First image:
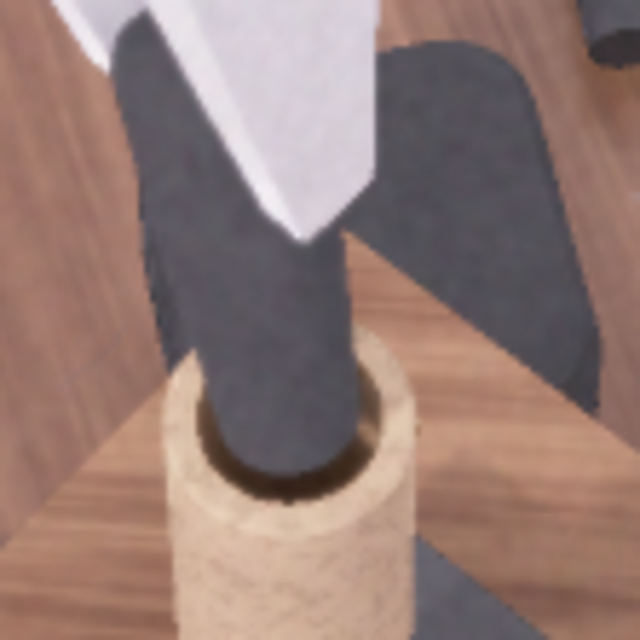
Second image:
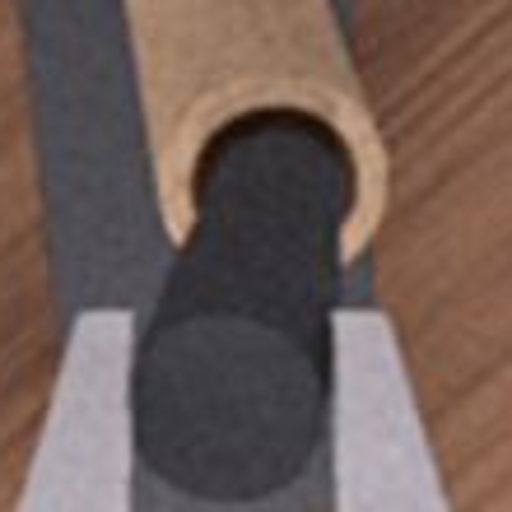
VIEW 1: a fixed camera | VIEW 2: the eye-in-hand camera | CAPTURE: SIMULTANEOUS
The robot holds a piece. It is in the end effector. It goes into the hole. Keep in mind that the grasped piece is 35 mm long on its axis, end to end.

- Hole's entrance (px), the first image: (289, 417)
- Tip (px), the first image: (290, 414)
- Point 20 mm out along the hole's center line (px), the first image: (286, 262)
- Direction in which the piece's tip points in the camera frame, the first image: [0.12, 0.68, 0.72]
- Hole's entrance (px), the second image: (274, 184)
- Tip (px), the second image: (279, 191)
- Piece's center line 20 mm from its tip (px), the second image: (250, 307)
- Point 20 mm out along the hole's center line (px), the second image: (307, 304)
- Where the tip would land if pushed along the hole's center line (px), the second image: (277, 186)
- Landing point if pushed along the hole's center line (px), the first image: (291, 421)
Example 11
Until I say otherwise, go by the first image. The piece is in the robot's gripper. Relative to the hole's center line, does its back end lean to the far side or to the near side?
Far side
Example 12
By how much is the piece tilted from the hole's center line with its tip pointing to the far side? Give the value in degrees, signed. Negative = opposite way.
-9
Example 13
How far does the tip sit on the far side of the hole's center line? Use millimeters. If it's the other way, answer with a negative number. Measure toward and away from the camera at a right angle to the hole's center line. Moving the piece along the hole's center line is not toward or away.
-0.3
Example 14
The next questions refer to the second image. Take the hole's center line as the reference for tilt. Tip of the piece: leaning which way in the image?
Right
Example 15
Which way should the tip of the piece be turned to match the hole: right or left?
Left
